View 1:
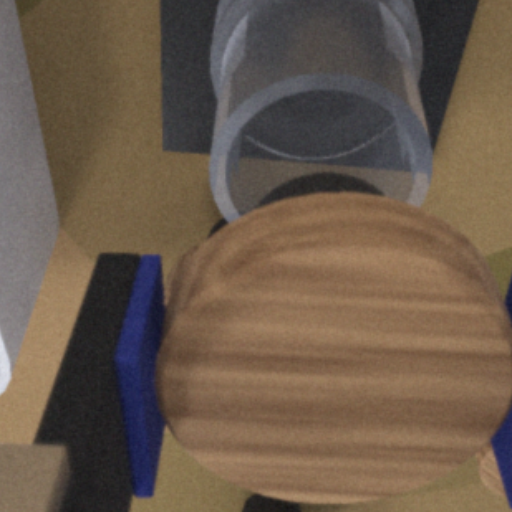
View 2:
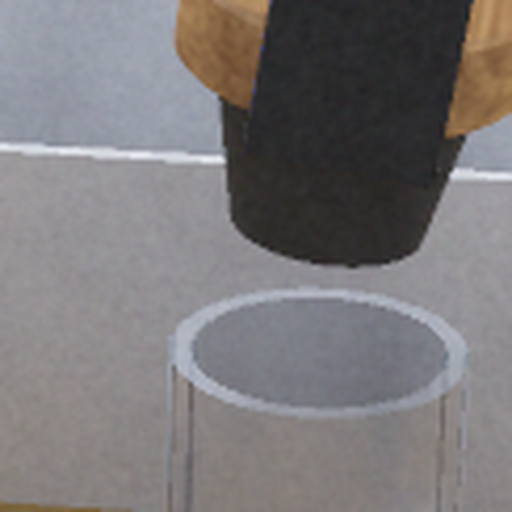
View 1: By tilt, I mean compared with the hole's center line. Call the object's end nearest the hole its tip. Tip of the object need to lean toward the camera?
Yes
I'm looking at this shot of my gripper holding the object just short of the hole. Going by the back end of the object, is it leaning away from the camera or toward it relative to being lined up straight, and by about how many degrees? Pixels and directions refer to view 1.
Toward the camera, 6°
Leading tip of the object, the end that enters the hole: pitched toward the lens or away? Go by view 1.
Away
